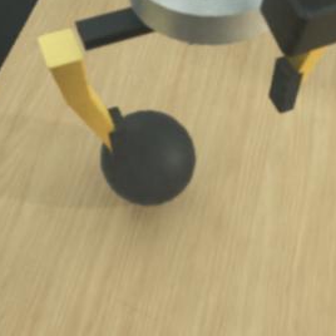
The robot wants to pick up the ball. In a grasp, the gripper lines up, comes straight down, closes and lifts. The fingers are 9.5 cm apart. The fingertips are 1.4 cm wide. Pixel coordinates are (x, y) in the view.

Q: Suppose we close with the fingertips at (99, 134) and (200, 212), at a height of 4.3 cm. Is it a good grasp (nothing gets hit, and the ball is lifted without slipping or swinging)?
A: Yes.
